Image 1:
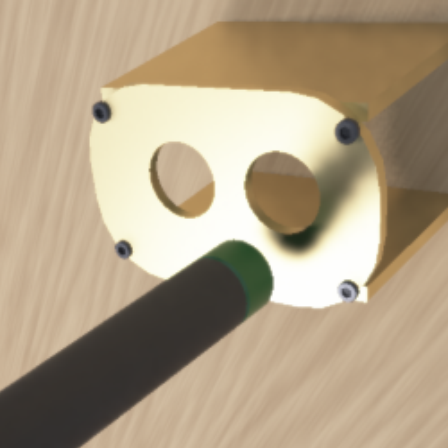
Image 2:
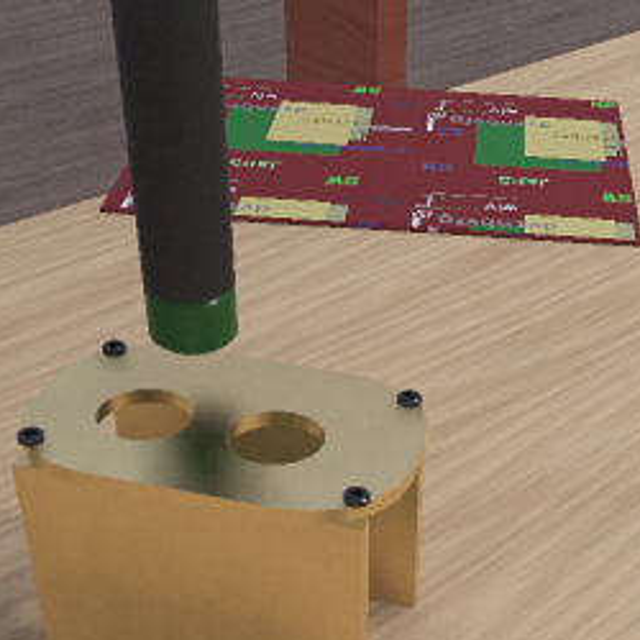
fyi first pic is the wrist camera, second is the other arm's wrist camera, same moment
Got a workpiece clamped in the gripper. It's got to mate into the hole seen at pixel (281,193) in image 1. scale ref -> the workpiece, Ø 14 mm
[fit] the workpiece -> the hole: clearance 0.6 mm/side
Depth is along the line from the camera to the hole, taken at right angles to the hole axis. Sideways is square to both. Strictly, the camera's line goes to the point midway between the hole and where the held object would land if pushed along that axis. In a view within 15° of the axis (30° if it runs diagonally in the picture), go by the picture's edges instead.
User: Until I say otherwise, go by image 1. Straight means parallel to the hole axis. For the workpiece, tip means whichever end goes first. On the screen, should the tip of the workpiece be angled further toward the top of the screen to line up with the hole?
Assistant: Yes
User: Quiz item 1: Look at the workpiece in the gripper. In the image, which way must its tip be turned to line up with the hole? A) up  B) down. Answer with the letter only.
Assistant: A
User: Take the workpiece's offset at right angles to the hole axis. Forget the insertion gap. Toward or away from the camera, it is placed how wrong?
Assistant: Too far away from the camera
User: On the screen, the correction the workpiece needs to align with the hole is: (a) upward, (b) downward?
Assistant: (a) upward
